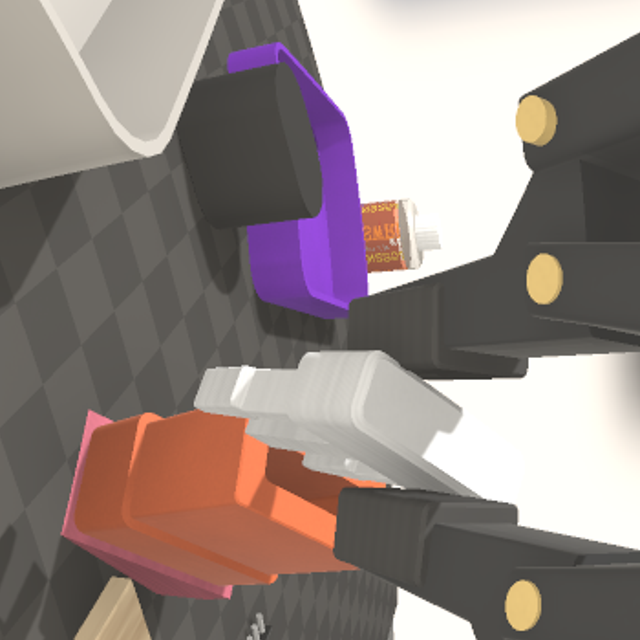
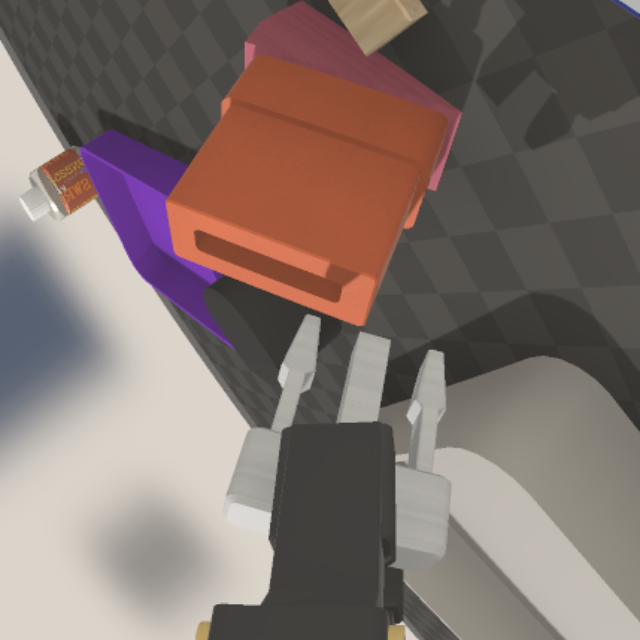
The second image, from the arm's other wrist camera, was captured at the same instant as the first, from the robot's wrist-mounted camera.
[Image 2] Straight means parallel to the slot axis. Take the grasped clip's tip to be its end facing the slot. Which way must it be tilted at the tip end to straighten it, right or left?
right
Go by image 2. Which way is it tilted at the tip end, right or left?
left
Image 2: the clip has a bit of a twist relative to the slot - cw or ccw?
cw
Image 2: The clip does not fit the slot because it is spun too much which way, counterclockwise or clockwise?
clockwise
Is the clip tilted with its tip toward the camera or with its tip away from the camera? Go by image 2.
It's tilted 18.1° with its tip away from the camera.
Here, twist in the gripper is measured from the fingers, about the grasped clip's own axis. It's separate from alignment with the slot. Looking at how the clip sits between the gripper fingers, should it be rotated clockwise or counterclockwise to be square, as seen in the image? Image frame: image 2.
Counterclockwise
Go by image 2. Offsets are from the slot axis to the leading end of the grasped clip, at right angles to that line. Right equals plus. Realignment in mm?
-25.4 mm
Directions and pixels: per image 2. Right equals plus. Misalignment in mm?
25.4 mm
